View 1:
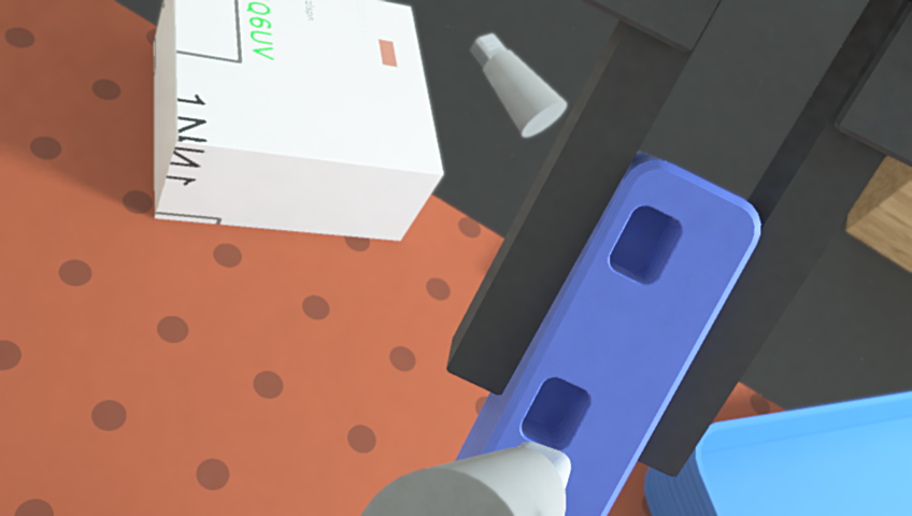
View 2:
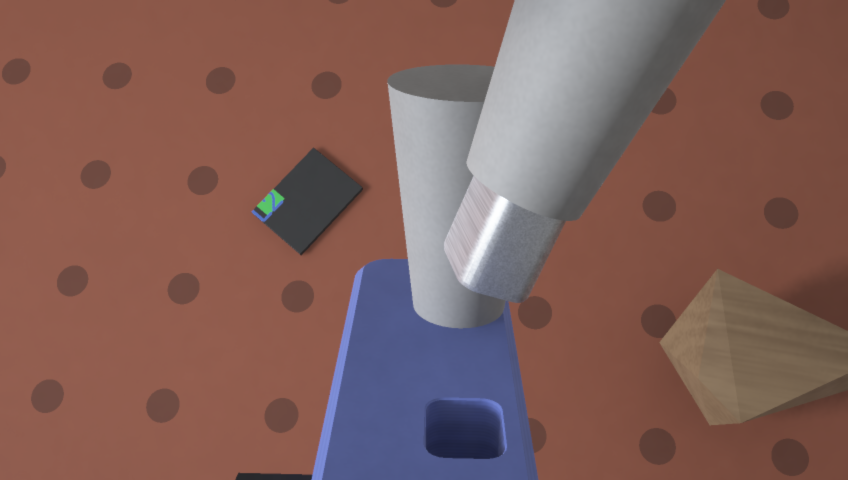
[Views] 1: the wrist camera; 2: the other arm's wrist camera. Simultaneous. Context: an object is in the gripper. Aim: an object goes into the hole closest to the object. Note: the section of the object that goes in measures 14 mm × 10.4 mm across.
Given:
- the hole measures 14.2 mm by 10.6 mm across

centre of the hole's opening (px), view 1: (555, 414)
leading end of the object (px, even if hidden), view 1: (537, 482)
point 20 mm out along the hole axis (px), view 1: (566, 453)
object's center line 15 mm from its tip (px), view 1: (515, 503)
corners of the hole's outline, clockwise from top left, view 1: (548, 372), (595, 395), (563, 455), (516, 433)
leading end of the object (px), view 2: (483, 273)
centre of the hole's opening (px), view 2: (464, 426)
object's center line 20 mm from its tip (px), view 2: (544, 142)
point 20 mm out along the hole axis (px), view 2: (469, 295)
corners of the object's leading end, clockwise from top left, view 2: (440, 242), (502, 259), (528, 306), (461, 288)
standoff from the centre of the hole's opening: 20 mm
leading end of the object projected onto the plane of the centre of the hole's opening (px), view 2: (477, 398)
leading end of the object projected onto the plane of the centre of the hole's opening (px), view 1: (530, 441)
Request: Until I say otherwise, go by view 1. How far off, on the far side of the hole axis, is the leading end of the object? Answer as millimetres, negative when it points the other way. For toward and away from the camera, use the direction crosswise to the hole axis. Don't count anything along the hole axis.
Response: 4
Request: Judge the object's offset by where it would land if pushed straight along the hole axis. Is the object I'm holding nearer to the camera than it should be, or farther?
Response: It's farther than it should be.
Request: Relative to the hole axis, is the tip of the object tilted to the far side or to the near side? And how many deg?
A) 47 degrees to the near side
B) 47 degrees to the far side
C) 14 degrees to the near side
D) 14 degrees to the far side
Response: D
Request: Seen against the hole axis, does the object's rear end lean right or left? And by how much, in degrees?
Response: 16 degrees left
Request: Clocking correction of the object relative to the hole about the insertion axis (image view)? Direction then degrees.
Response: CW 13 deg
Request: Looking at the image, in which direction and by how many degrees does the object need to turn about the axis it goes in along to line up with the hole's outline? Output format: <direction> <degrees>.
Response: clockwise 13
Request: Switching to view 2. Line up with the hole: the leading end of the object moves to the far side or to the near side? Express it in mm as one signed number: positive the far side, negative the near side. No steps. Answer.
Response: -7
